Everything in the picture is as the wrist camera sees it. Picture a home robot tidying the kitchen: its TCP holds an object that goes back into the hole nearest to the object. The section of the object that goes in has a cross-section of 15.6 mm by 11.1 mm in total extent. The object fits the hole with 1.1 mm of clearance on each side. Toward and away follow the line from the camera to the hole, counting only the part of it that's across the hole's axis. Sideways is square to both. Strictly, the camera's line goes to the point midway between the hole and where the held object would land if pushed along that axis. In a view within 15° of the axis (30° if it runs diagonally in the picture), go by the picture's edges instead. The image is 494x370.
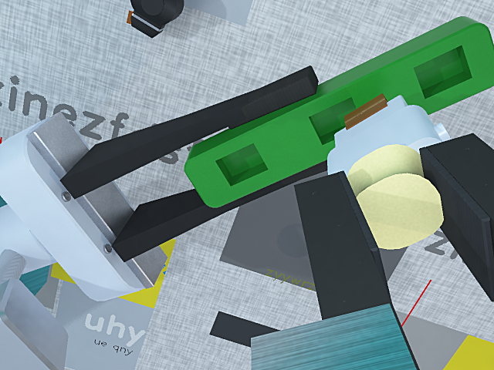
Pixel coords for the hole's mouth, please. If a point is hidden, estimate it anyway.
(336, 121)
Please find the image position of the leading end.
(370, 115)
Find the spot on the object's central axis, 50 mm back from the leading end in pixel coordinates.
(389, 184)
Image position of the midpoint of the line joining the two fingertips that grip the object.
(388, 192)
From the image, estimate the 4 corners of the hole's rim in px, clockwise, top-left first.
(308, 117), (351, 96), (364, 126), (322, 145)
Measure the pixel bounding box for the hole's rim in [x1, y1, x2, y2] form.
[308, 96, 364, 145]
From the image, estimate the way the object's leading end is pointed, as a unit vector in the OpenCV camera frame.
[0.12, -0.50, 0.86]
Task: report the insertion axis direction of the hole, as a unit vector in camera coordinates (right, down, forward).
[0.05, -0.47, 0.88]
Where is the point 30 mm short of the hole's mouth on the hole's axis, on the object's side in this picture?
(346, 153)
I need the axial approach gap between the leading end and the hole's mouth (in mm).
10.0 mm
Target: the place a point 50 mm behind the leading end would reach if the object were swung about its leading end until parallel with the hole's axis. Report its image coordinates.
(403, 178)
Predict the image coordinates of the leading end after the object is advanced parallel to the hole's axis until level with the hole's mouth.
(365, 107)
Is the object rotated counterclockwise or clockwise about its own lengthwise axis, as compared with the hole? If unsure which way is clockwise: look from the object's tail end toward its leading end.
counterclockwise
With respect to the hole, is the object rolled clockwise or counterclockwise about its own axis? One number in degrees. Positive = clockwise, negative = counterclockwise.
-9
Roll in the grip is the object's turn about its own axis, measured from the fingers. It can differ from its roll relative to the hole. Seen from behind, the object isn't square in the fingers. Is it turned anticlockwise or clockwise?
anticlockwise
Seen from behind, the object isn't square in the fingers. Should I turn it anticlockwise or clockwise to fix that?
clockwise
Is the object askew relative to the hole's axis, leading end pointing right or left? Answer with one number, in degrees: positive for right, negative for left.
5
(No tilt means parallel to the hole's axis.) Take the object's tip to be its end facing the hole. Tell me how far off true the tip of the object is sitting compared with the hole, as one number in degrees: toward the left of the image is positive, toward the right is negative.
-5°
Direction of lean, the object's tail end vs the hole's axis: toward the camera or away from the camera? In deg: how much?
0°
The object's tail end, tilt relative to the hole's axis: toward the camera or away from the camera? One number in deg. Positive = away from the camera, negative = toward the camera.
0
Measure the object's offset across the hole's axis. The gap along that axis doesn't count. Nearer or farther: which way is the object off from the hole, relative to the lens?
Nearer
